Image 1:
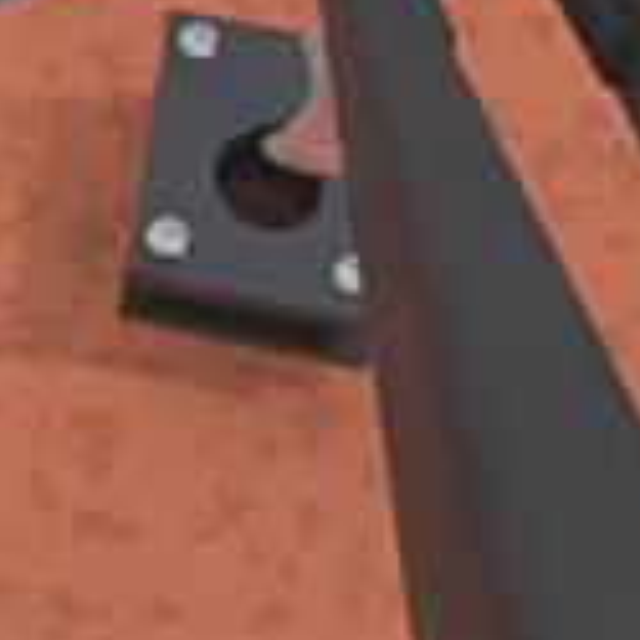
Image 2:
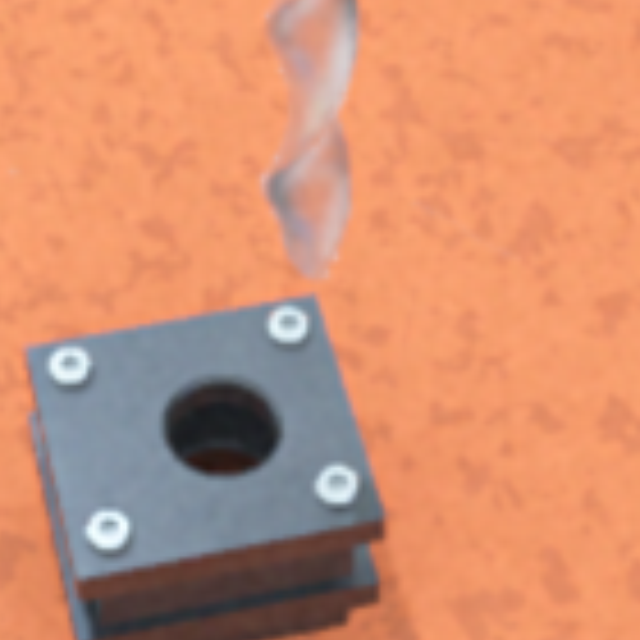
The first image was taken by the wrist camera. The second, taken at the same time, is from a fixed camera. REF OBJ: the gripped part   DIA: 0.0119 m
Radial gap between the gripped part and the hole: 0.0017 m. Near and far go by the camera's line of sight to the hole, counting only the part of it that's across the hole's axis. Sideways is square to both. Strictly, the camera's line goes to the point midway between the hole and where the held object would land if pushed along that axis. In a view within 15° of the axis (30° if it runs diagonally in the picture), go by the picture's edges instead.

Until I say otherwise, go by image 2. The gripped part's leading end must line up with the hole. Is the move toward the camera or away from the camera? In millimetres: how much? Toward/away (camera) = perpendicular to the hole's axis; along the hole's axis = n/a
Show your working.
Image 2: leading end at [304, 245], hole at [222, 425]
Image 1: leading end at [309, 152], hole at [270, 175]
Let g be the gap along the axis, d the offset away from image 2's camera, and s the offset to the right in image 2
s ≈ 10.0 mm
In image 2 it looks 23.2 mm out along the axis: 0.56 g + 0.83 d - 0.02 s = 23.2
In image 1 it looks 3.7 mm across the axis (right is positive): 0.99 d - 0.1 s = 3.7
Solving: g = 34.7 mm, d = 4.7 mm
Answer: Toward, 4.7 mm
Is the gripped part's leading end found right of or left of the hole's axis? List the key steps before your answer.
Leading end at [304, 245], hole at [222, 425]
Gap along the axis ≈ 34.8 mm
Pushed straight in, it lands at [295, 400]
Its miss has a component of 72.2 px right
Scale that way ≈ 7.2 px/mm
Offset = 72.2 / 7.2 = 10.0 mm
Answer: Right
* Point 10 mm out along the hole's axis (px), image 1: [279, 148]
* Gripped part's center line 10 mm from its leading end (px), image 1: [324, 119]
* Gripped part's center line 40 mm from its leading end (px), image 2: [311, 36]
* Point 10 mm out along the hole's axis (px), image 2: [223, 383]
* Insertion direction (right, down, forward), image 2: [-0.01, 0.75, 0.66]
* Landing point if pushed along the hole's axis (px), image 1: [274, 249]
